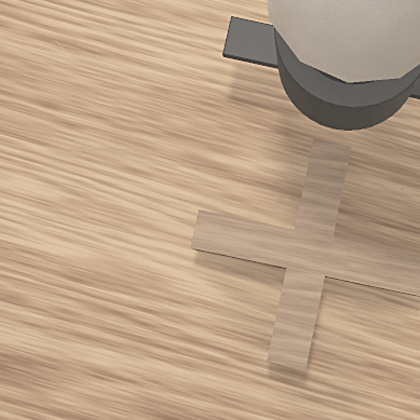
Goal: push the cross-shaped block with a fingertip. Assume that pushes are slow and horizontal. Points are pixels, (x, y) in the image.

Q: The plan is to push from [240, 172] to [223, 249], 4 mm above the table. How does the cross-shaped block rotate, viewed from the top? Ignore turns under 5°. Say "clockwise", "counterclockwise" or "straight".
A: counterclockwise
